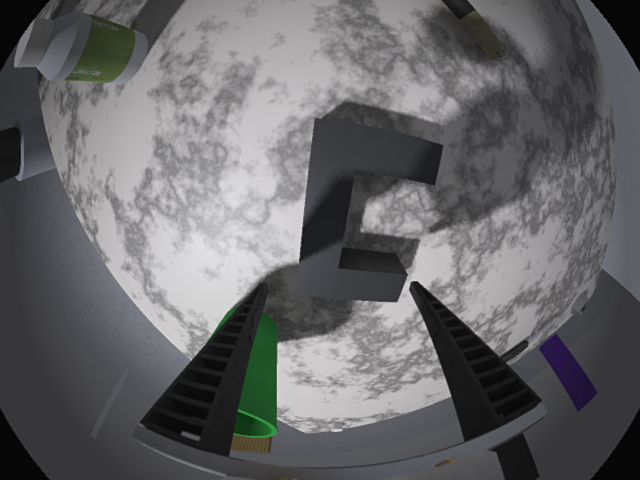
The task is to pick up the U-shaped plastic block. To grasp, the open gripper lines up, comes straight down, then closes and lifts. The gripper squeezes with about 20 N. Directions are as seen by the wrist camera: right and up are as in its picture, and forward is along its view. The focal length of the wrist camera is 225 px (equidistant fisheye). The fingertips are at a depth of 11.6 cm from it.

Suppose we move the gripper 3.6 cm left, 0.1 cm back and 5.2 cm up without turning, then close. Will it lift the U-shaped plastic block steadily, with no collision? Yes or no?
No

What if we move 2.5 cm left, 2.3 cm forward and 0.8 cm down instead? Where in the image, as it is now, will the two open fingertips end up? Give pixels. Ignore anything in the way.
(240, 290) and (358, 292)

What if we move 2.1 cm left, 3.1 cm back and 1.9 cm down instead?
(210, 338) and (388, 344)

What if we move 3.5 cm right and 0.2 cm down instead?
(334, 292) and (459, 285)

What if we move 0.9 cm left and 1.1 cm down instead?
(253, 306) and (393, 305)

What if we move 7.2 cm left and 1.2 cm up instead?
(161, 261) and (276, 265)

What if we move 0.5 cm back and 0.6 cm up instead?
(265, 277) and (413, 275)

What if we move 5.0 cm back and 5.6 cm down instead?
(253, 433) and (433, 424)
